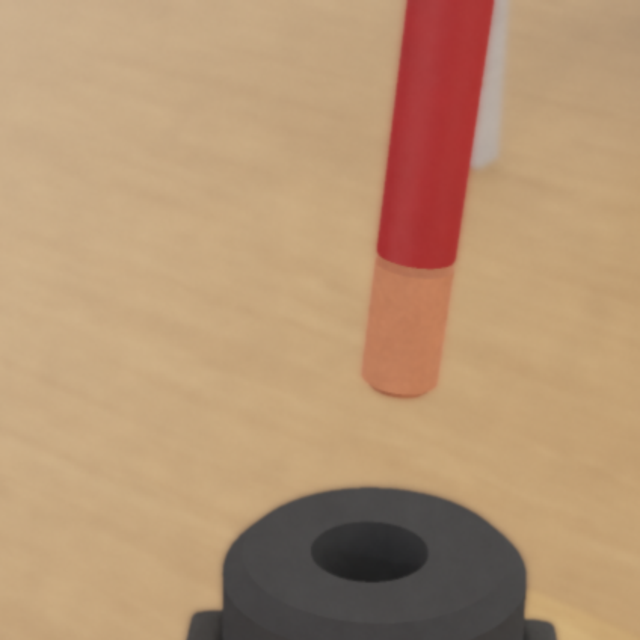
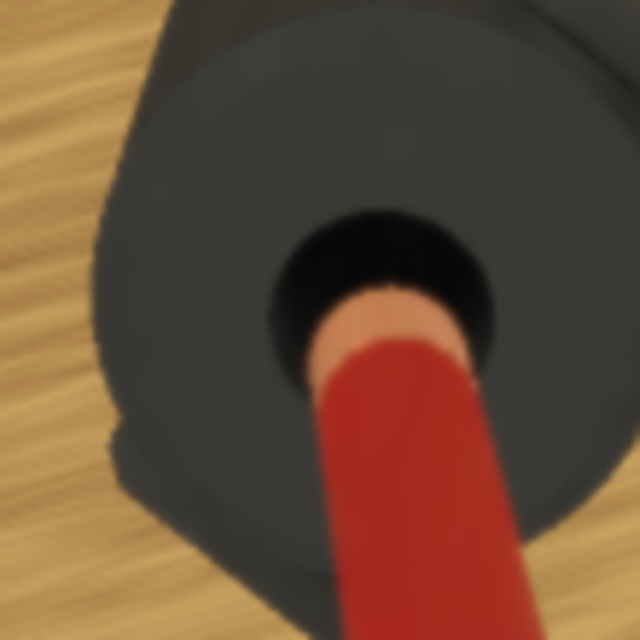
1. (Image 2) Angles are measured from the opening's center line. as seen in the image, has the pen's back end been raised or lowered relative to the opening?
it's been raised.
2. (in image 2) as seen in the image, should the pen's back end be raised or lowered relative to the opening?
it should be lowered.
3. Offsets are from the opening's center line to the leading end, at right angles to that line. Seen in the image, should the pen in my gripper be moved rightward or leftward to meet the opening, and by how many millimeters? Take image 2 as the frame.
Leftward, 0.7 mm
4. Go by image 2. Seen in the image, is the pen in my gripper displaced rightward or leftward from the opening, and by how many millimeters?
Rightward, 0.7 mm
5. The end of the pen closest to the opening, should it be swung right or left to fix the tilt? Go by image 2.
It should be swung right.
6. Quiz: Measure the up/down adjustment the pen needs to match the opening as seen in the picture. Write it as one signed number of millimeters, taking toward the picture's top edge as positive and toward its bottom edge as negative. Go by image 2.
-2.5 mm
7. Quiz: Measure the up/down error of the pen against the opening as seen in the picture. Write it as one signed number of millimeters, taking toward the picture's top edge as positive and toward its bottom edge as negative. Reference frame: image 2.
+2.5 mm
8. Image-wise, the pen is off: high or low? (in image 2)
High
